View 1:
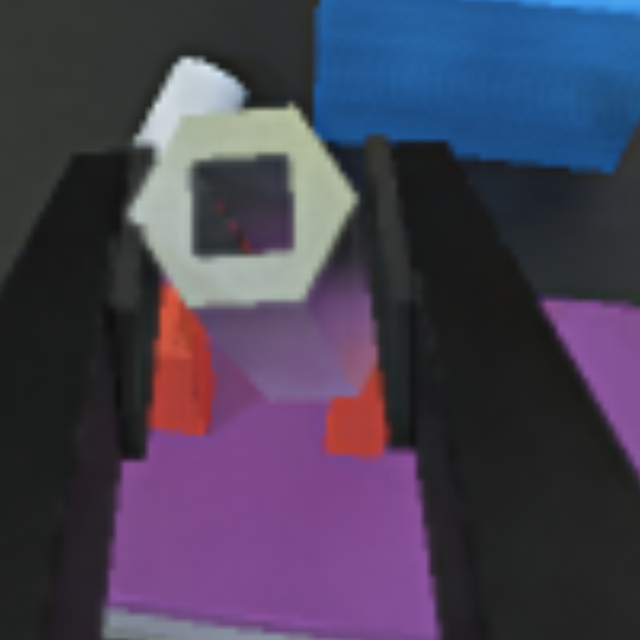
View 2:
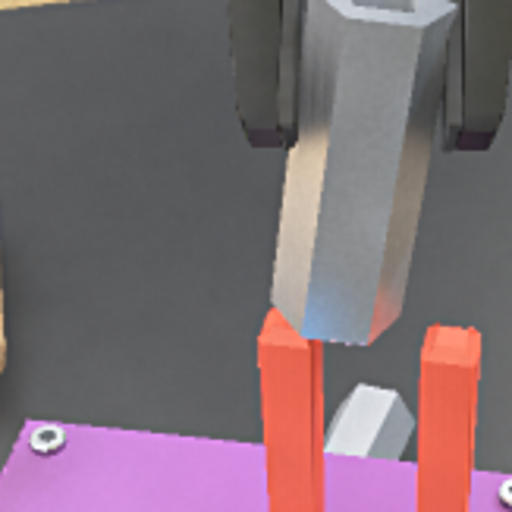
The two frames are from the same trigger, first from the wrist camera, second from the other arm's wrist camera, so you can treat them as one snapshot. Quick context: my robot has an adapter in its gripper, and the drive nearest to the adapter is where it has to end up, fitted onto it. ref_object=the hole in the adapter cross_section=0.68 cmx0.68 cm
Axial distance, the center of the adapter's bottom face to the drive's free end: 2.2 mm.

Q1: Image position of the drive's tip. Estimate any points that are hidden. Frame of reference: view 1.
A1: (373, 342)

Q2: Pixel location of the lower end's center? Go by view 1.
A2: (311, 326)

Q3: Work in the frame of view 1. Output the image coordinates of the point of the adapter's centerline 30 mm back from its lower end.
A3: (262, 242)

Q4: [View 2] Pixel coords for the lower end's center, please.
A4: (335, 310)

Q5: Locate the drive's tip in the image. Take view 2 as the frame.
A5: (289, 319)

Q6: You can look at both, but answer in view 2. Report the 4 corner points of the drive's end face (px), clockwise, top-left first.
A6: (272, 304), (315, 308), (306, 335), (263, 330)

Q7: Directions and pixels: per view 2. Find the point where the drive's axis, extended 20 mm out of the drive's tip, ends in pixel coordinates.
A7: (284, 175)

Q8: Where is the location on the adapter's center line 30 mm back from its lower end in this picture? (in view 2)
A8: (371, 80)

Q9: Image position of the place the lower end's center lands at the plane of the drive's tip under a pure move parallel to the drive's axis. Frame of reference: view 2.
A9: (335, 325)

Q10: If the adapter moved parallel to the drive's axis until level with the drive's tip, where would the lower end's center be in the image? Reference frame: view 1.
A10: (311, 332)

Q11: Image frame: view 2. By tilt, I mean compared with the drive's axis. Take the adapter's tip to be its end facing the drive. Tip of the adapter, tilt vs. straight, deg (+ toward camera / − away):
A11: 2°

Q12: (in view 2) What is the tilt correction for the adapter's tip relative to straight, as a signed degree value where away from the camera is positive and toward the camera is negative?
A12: +2°

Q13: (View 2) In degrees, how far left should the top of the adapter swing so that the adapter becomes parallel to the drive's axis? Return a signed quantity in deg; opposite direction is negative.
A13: +8

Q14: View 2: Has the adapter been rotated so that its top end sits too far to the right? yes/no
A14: yes

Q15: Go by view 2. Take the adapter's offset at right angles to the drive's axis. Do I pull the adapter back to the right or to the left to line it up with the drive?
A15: left

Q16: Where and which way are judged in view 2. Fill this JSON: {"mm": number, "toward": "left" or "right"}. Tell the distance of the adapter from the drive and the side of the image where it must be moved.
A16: {"mm": 5, "toward": "left"}

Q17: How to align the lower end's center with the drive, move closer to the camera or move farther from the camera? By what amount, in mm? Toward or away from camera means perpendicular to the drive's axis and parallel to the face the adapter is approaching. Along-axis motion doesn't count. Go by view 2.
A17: farther, 1 mm

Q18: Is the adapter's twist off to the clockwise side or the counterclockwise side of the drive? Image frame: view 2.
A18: counterclockwise

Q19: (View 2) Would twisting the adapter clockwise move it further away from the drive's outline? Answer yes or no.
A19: No

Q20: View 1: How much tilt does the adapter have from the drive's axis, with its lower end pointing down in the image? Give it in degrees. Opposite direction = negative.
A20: -3

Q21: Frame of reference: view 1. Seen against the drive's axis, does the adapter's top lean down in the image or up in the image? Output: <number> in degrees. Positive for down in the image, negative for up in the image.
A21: +3

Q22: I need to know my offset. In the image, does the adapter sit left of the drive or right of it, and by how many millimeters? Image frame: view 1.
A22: Left of it, 5 mm

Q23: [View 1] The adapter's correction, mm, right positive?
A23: 5 mm
